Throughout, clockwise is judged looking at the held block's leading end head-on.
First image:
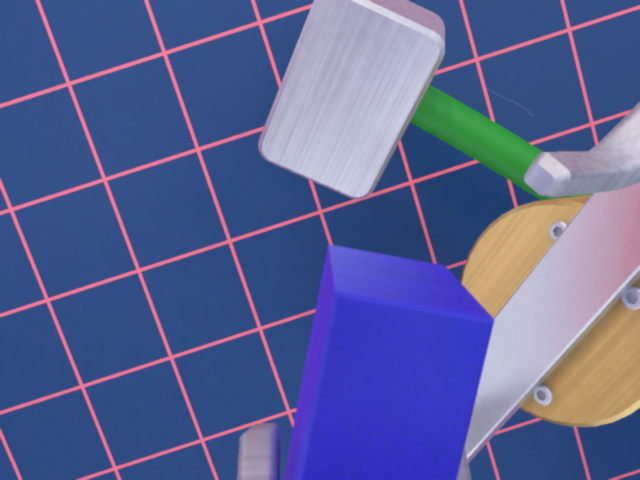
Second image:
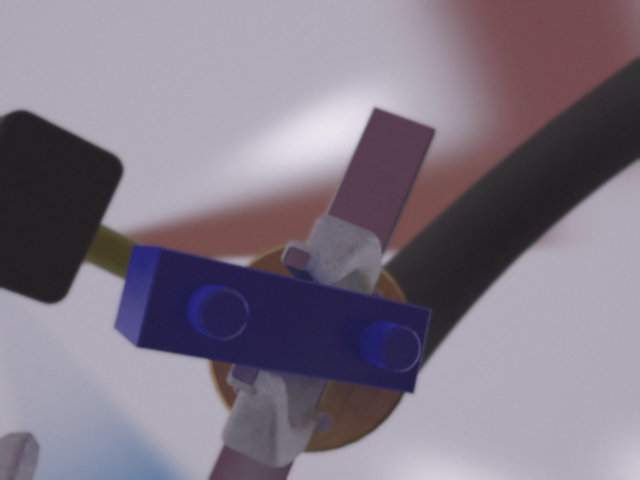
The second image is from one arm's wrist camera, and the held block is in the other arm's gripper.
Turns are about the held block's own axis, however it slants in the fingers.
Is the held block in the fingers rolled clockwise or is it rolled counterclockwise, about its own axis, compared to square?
Counterclockwise
